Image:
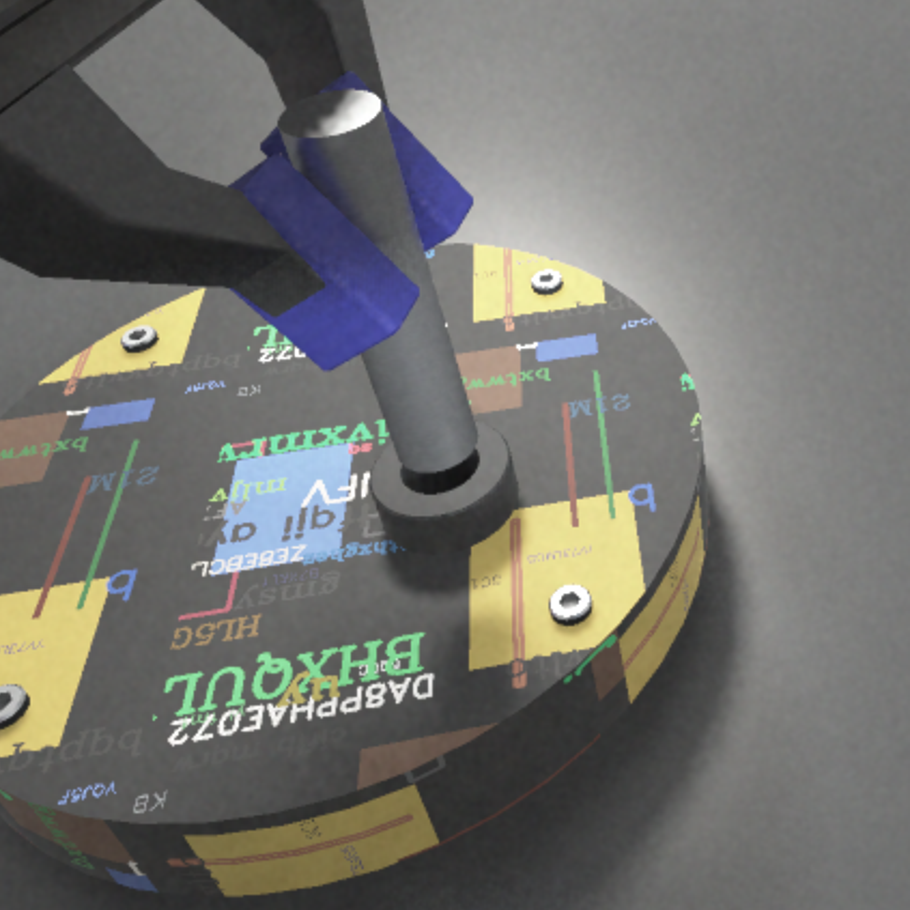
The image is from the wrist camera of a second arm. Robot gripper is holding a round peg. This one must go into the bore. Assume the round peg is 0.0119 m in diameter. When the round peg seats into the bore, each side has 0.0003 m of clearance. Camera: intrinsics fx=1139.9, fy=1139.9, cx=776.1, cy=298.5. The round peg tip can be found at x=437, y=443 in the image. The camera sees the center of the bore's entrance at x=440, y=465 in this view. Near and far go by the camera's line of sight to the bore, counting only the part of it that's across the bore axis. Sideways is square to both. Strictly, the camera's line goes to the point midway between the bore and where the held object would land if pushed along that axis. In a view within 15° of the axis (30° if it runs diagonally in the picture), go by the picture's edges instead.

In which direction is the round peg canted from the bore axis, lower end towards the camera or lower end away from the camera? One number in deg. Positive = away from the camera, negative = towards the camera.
-0.8

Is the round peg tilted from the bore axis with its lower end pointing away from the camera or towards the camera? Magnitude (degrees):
0.8° towards

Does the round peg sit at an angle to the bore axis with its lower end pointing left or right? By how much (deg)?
1.3° right

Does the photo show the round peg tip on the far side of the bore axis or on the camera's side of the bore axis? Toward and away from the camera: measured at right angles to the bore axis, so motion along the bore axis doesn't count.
camera's side

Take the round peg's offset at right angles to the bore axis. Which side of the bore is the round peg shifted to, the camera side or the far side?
The camera side, 7.6 mm.
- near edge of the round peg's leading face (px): x=445, y=469
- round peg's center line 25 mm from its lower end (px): x=394, y=312
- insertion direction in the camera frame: [0.03, 0.79, 0.61]
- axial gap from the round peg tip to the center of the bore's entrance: 11.6 mm
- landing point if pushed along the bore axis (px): x=453, y=496
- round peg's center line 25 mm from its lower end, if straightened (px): x=399, y=312
